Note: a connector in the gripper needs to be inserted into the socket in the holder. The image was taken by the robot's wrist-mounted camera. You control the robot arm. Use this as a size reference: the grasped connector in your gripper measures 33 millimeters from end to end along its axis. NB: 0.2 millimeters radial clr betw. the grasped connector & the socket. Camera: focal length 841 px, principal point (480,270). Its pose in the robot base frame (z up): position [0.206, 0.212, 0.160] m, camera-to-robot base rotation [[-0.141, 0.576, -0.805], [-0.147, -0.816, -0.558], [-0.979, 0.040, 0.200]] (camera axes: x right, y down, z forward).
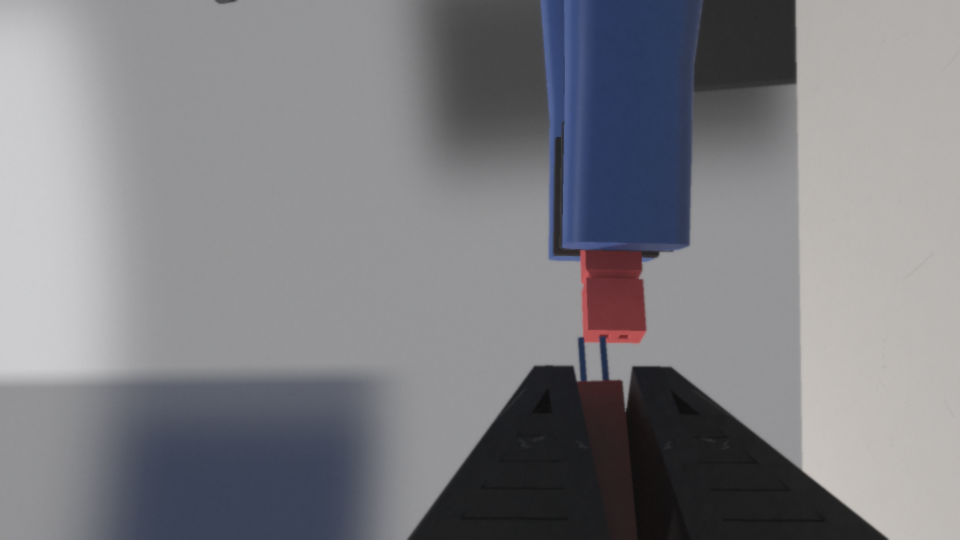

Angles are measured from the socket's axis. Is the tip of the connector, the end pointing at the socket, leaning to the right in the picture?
No
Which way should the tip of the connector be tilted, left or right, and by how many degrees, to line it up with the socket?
Right, 2.0 degrees
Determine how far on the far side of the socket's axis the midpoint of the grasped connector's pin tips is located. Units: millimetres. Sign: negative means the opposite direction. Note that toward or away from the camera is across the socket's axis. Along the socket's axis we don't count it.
-7.8
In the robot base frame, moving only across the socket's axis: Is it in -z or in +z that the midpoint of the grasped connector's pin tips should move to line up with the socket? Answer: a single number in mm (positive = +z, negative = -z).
-2.4
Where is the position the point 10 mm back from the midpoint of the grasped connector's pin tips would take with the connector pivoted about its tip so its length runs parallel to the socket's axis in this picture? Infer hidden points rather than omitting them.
(594,421)
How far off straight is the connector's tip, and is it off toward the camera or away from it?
7.8°, away from the camera
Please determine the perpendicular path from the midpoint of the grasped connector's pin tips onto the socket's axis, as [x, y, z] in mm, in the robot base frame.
[-4.2, -6.7, -2.4]
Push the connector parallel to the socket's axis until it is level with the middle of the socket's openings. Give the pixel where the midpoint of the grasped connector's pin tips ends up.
(590,316)
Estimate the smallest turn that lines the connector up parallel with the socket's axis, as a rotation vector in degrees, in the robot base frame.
[-1, -2, -8]
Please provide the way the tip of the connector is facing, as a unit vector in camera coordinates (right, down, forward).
[0.00, -0.85, 0.52]
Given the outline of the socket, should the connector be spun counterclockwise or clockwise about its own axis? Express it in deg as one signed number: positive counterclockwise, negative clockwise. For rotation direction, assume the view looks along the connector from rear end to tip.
-6.5
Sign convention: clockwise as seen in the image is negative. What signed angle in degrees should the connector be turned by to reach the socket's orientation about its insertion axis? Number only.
-6.5
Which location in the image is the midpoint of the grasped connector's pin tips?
(591,338)
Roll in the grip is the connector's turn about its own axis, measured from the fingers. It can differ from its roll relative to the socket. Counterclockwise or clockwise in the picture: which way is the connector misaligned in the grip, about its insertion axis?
counterclockwise
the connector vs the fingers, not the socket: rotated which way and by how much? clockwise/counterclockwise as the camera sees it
counterclockwise, 6.5°
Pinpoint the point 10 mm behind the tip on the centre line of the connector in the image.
(597,417)
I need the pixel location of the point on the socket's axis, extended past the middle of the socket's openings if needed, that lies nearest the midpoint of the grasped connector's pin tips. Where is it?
(615,357)
